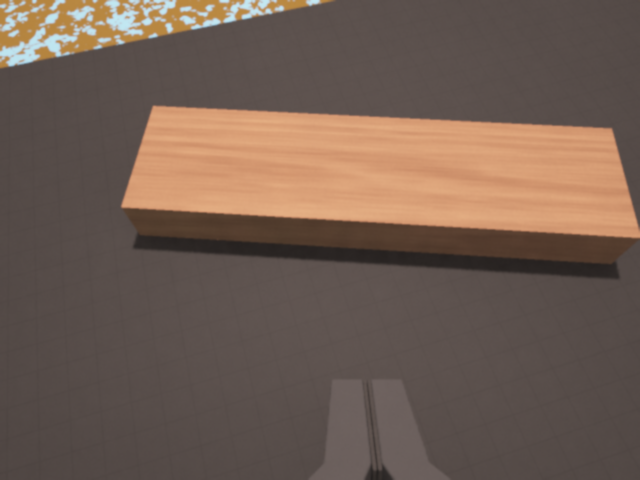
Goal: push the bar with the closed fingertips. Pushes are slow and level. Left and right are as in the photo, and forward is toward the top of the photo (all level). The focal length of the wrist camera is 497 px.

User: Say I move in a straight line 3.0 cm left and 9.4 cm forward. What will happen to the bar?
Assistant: It slides, and turns clockwise by about 30° (seen from above).

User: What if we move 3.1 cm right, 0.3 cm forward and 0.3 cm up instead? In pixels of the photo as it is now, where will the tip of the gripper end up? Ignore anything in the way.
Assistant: [490, 396]
